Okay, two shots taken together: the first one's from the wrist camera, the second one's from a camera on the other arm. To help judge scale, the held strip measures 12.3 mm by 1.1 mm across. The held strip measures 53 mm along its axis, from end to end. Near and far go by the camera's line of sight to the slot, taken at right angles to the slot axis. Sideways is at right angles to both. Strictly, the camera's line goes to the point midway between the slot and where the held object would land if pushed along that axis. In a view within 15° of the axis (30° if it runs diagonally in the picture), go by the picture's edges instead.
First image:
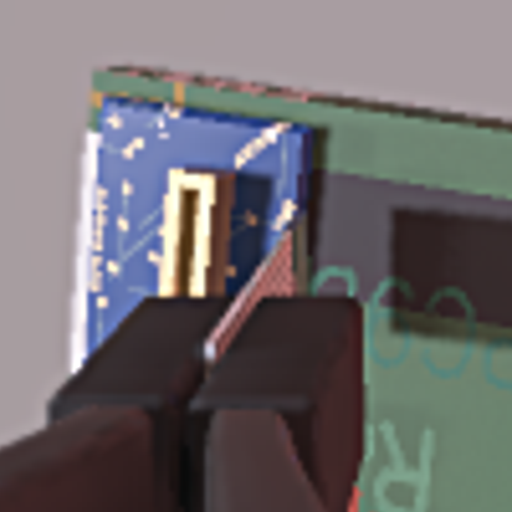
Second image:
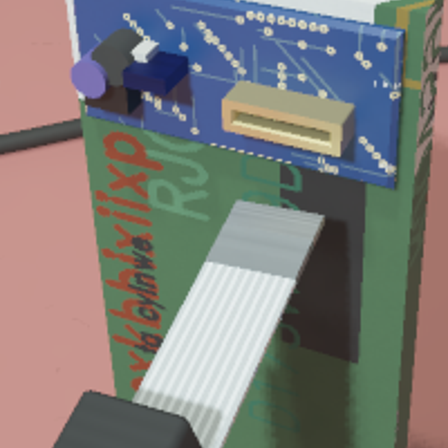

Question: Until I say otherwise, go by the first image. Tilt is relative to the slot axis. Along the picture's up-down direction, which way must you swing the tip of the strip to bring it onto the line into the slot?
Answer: Downward
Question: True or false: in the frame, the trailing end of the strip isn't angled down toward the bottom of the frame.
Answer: False
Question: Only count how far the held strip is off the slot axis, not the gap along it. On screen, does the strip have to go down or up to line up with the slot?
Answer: Up
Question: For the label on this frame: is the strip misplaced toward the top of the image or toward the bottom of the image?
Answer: Bottom
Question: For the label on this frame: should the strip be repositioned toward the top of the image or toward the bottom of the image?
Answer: Top
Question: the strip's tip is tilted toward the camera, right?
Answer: no
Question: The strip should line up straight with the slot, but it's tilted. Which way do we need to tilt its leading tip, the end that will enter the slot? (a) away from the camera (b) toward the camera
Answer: b
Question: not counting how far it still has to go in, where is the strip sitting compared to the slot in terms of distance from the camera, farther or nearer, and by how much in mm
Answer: nearer, 11 mm
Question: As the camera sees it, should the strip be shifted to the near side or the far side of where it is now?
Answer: the far side
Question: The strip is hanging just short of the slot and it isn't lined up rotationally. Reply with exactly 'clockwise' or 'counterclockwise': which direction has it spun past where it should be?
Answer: counterclockwise
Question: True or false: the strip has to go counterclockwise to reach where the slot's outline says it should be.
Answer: False.
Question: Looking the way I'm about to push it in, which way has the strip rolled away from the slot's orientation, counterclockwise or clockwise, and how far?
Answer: Counterclockwise, 6°.
